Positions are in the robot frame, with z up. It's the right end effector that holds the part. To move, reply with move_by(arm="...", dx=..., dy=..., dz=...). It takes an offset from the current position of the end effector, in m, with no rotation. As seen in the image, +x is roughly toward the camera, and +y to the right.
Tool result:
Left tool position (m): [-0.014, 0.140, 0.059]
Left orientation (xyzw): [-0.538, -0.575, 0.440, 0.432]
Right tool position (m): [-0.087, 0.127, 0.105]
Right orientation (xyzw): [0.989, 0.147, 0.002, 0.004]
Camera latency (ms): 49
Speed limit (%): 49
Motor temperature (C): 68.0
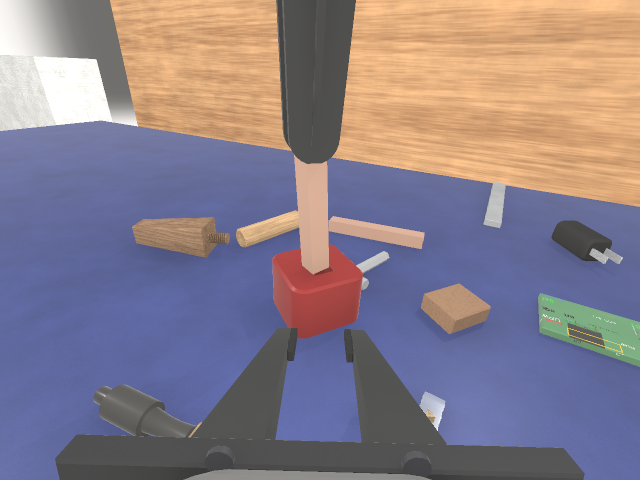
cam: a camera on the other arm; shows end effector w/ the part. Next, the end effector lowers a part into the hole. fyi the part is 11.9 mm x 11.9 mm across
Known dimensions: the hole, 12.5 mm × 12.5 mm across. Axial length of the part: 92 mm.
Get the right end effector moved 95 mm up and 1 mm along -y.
move_by(arm="right", dx=0.000, dy=-0.001, dz=0.095)

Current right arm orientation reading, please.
[0.989, 0.147, 0.002, 0.004]

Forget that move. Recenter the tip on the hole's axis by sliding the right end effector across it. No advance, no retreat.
move_by(arm="right", dx=-0.004, dy=0.003, dz=0.000)
